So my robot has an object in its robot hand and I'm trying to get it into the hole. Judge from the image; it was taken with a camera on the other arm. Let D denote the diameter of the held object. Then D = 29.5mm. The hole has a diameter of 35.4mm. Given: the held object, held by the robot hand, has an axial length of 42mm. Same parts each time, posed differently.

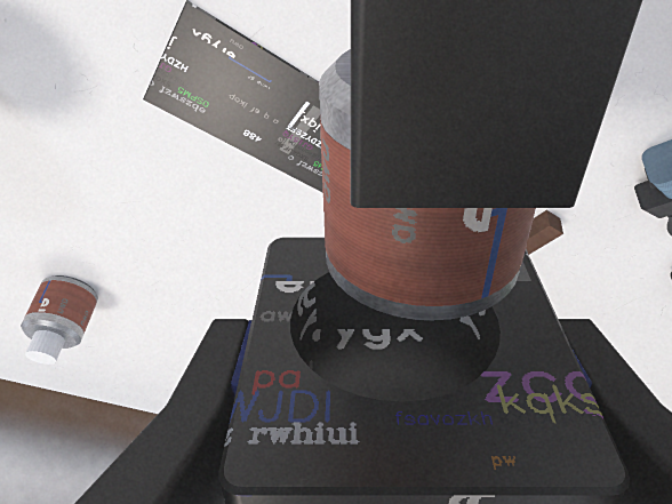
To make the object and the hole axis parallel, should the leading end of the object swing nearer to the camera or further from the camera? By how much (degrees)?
Nearer, 2°

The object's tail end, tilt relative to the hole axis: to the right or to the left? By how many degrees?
0°
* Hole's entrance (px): (394, 319)
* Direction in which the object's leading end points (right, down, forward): [0.00, 0.77, 0.64]

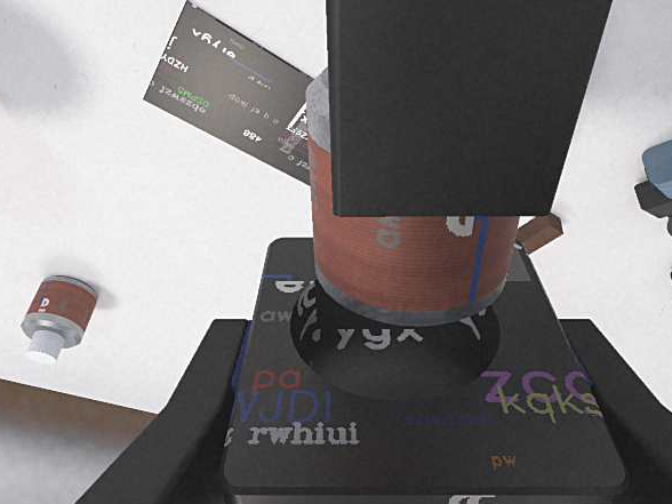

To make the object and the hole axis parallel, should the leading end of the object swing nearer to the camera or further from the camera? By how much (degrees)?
0°

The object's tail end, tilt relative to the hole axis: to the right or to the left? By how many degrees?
0°
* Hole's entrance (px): (394, 319)
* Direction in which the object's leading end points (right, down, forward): [0.00, 0.80, 0.60]

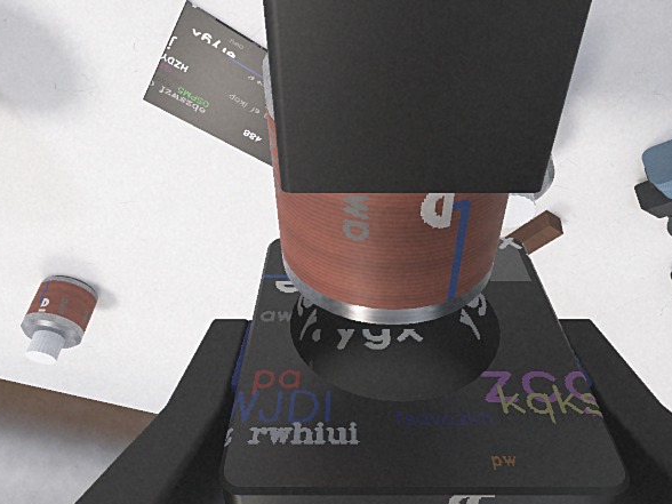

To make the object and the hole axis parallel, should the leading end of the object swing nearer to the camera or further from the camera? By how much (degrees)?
Nearer, 3°

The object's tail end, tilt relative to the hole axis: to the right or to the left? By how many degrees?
0°
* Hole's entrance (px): (394, 319)
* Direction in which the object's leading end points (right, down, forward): [0.00, 0.76, 0.65]

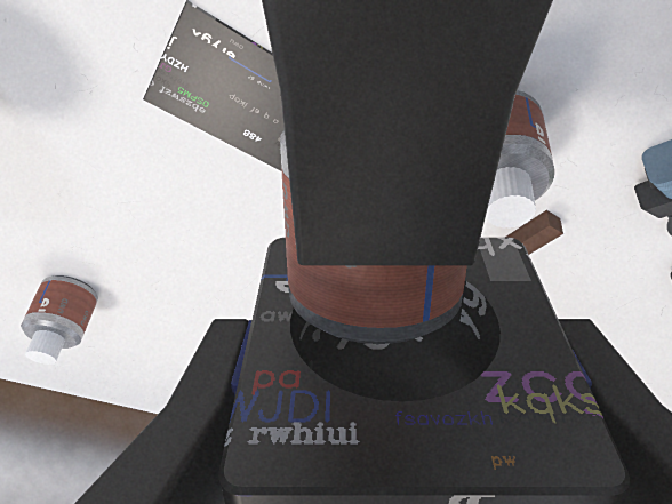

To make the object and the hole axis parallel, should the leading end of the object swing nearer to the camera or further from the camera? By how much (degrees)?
Further, 7°

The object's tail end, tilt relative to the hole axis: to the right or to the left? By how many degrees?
0°
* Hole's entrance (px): (394, 319)
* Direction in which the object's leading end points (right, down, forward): [-0.01, 0.86, 0.51]

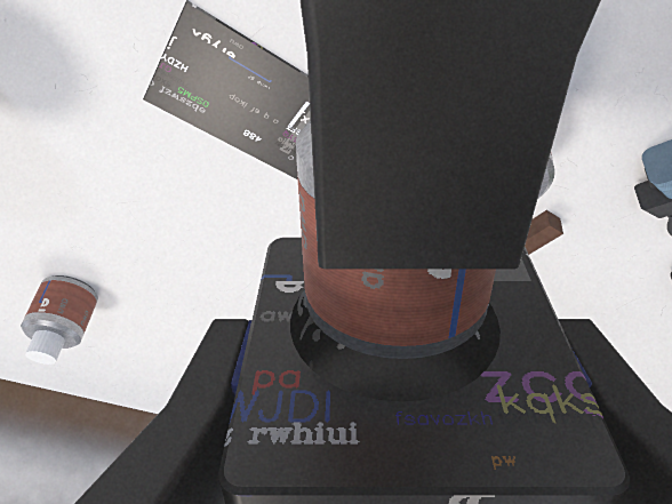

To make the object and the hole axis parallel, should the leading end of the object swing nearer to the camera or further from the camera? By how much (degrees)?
0°

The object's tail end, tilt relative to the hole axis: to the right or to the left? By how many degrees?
0°
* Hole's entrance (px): (394, 319)
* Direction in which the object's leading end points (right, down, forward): [0.00, 0.80, 0.60]
